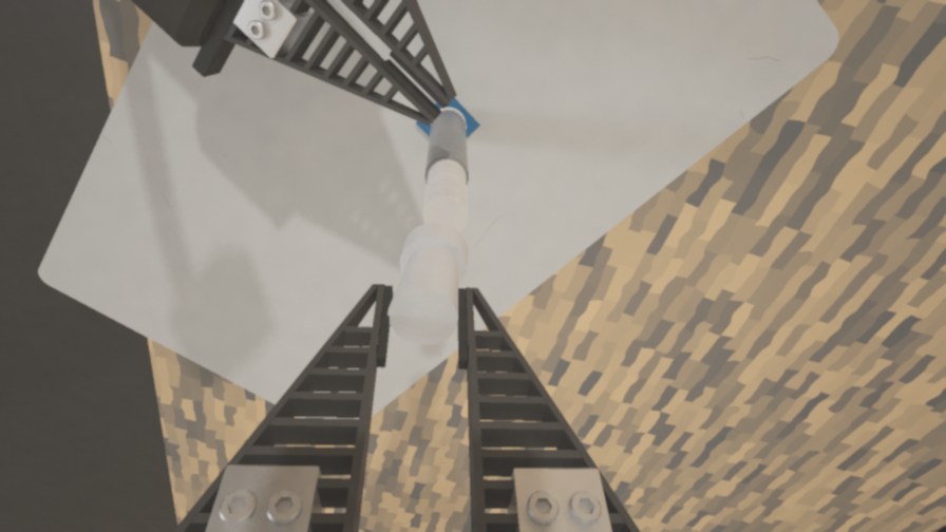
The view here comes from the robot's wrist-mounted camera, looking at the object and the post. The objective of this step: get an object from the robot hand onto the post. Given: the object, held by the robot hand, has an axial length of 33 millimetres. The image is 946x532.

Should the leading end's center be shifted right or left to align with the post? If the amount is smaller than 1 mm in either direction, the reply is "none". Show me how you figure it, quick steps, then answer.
Leading end at (436, 250), post at (445, 217)
Gap along the axis ≈ 23.2 mm
Pushed straight on, it lands at (438, 216)
Its miss has a component of 7.6 px left
Scale that way ≈ 2.91 px/mm
Offset = 7.6 / 2.91 = 2.6 mm
So: Right
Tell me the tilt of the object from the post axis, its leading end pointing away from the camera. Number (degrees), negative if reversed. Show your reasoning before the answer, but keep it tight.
Leading end at (436, 250)
30 mm back along its center line: (424, 310)
If it were straight, that would be at (433, 308)
The difference has a component of 3.0 px away from the camera
At about 3.13 px/mm, that's 3.0 / 3.13 = 1.0 mm
Its rear end leans asin(1.0 / 30) = 2° that way, so its leading end points toward the camera
So: -2
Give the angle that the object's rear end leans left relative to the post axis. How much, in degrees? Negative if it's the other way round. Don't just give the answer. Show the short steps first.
Leading end at (436, 250)
30 mm back along its center line: (424, 310)
If it were straight, that would be at (433, 308)
The difference has a component of 8.6 px left
At about 3.88 px/mm, that's 8.6 / 3.88 = 2.2 mm
Its rear end leans asin(2.2 / 30) = 4° that way, so its leading end points right
So: 4
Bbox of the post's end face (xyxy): [423, 197, 467, 237]
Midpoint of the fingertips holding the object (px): (425, 291)
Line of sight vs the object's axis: 32°
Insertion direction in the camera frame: [-0.03, -0.52, 0.85]
